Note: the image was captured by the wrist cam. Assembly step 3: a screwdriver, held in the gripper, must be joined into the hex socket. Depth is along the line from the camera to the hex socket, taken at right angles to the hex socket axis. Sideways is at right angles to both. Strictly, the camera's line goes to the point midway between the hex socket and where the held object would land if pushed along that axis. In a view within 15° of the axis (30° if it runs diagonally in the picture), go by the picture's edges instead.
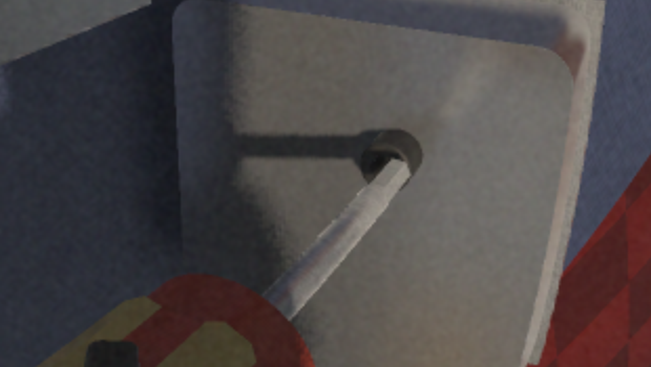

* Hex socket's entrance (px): [384, 169]
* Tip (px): [397, 170]
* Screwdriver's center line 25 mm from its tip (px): [333, 244]
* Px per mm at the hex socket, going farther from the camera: 5.0
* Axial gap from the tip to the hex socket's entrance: 3.2 mm
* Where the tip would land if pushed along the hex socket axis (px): [404, 161]
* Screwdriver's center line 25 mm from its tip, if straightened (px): [332, 250]
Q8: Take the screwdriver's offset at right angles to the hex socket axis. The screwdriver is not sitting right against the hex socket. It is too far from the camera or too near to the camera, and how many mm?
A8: Too near to the camera, by 3.6 mm.
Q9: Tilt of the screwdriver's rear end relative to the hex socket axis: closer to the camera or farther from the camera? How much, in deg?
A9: 2° closer
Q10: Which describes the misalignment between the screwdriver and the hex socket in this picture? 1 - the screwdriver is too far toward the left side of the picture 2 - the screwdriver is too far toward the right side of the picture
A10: 2
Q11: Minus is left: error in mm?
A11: 1.9 mm
